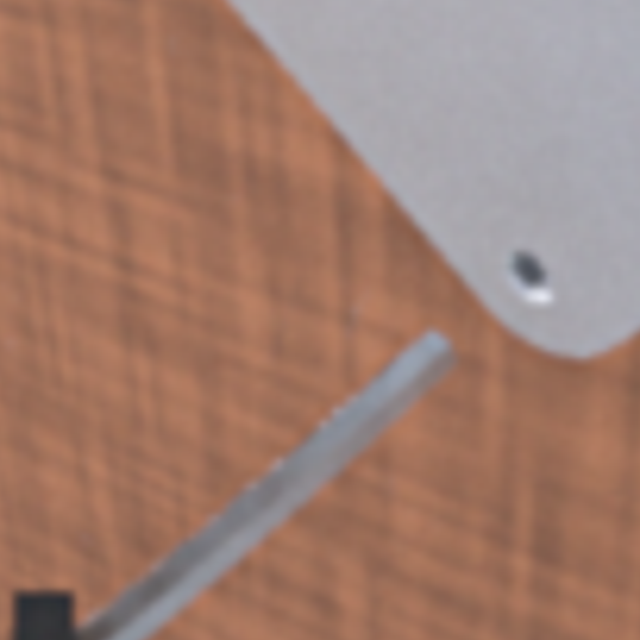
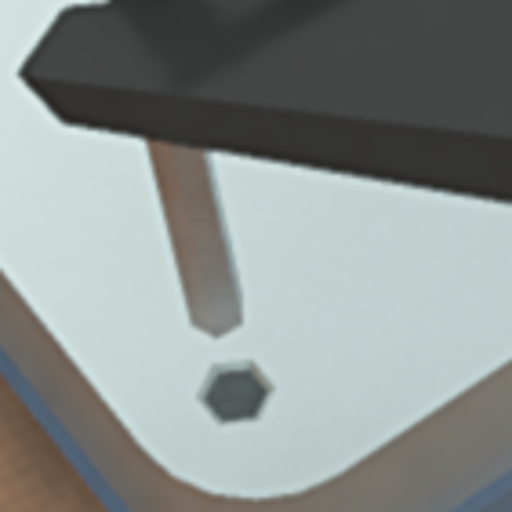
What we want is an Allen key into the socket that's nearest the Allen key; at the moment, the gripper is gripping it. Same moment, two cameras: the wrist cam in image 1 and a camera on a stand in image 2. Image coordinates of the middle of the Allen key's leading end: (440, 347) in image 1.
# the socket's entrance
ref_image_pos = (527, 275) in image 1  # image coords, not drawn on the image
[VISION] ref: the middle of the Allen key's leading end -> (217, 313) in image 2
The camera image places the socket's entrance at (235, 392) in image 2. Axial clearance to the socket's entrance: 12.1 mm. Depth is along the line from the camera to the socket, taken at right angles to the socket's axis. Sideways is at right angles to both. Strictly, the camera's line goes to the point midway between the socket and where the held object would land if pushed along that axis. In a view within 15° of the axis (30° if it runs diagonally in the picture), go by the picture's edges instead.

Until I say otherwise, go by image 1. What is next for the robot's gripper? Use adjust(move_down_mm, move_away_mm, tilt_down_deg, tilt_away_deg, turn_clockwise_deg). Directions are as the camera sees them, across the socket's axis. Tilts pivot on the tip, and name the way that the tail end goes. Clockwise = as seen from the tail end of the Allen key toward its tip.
adjust(0.4, -0.3, -1, -3, 24)
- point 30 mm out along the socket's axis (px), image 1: (305, 469)
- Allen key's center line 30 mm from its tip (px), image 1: (194, 563)
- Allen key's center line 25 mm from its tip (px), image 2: (180, 154)
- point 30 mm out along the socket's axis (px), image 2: (206, 191)
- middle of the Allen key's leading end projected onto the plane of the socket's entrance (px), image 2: (228, 390)
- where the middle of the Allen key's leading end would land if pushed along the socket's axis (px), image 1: (523, 273)
